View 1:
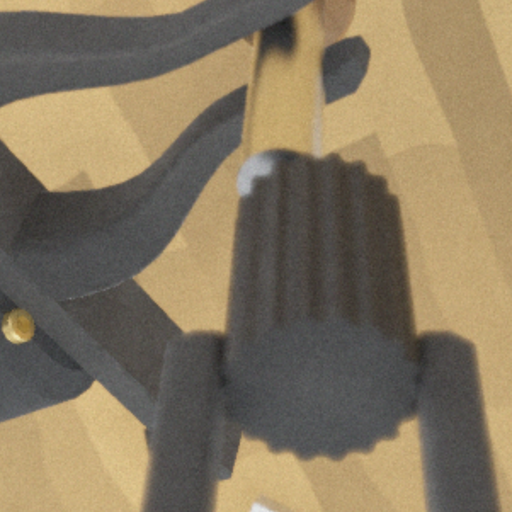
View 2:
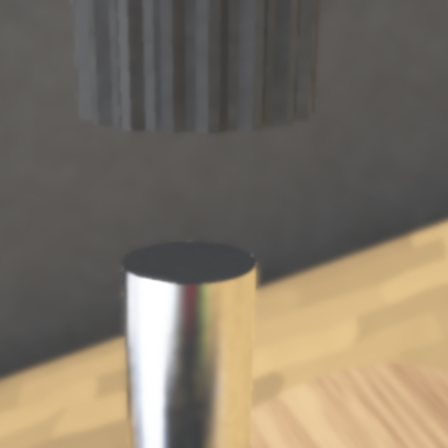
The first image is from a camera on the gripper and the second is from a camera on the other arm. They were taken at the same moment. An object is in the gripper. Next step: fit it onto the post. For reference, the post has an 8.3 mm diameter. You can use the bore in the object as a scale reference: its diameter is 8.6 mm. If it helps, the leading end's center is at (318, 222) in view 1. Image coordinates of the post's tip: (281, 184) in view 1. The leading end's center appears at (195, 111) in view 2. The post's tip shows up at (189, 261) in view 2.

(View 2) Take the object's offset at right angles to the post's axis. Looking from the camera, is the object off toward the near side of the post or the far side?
Far side
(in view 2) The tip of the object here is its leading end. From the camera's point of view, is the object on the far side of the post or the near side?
The far side
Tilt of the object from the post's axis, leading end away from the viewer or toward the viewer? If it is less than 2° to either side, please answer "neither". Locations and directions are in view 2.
neither
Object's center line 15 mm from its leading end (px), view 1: (320, 340)
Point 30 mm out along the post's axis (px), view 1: (266, 427)
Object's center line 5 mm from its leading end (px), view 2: (195, 24)
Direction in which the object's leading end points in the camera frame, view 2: [0.00, 0.90, 0.43]
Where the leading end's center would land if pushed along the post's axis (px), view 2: (195, 241)
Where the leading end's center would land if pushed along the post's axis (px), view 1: (319, 169)
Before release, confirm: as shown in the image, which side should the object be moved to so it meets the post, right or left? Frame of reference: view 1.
Left
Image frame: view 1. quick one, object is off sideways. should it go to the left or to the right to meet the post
to the left
